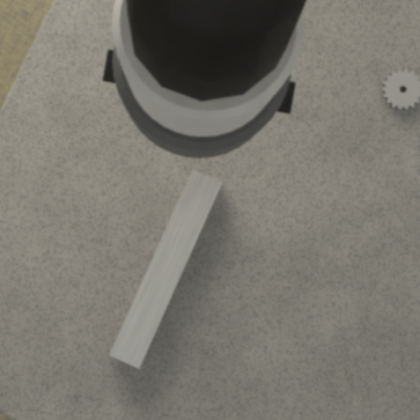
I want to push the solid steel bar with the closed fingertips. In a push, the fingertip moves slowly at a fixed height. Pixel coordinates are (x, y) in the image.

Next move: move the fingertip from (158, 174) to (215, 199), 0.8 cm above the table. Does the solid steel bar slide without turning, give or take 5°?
No.
